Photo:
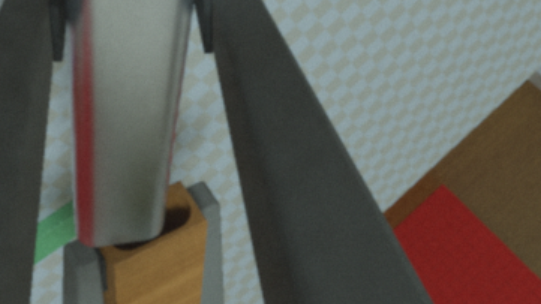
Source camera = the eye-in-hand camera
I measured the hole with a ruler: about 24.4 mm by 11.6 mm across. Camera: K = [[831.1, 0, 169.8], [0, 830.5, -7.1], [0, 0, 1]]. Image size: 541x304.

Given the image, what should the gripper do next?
Swing the held piece's back end 2° left and 7° to the far side, pivoting on its tip. Roll it 19° counterclockwise, as seen from its back end. Shift the held piece 7.8 mm right and 3.7 mm to the far side. Then guide it straight in.
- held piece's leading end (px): (119, 224)
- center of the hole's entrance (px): (148, 220)
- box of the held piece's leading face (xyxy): [75, 203, 163, 246]
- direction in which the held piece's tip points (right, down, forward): [-0.07, 0.65, 0.76]
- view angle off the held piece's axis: 25°
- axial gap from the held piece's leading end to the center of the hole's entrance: 4.8 mm
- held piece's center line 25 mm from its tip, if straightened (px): (117, 167)
